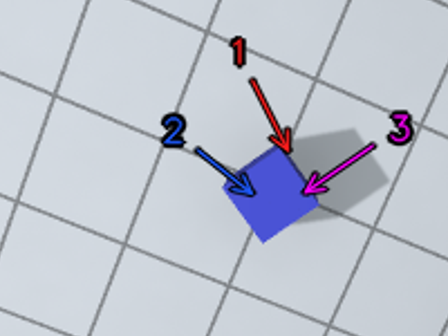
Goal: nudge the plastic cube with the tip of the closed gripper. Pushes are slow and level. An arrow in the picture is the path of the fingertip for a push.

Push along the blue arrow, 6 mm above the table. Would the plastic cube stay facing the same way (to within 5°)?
No.

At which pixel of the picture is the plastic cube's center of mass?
(271, 190)
